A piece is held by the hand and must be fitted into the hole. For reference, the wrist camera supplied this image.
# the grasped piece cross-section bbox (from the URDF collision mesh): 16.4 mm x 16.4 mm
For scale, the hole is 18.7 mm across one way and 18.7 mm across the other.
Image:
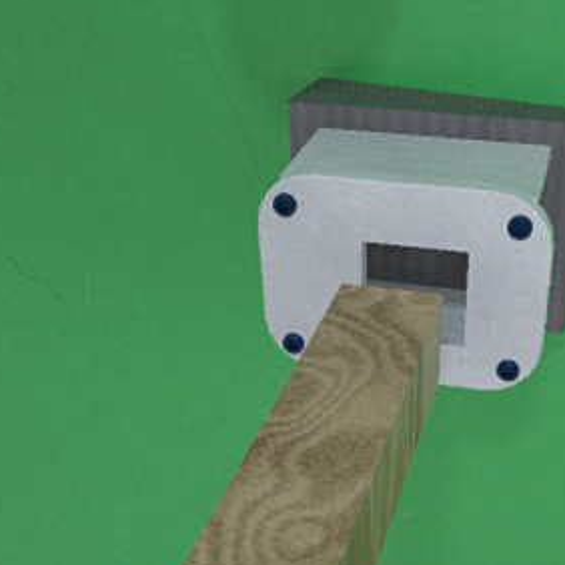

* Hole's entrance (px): (413, 294)
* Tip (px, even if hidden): (392, 330)
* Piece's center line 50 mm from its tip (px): (303, 533)
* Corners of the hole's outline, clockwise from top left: (361, 241), (469, 252), (464, 346), (362, 334)
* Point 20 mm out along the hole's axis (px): (387, 354)
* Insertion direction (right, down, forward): [0.24, -0.55, 0.80]
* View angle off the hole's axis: 31°
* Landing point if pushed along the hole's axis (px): (408, 294)
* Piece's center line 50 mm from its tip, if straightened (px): (303, 533)
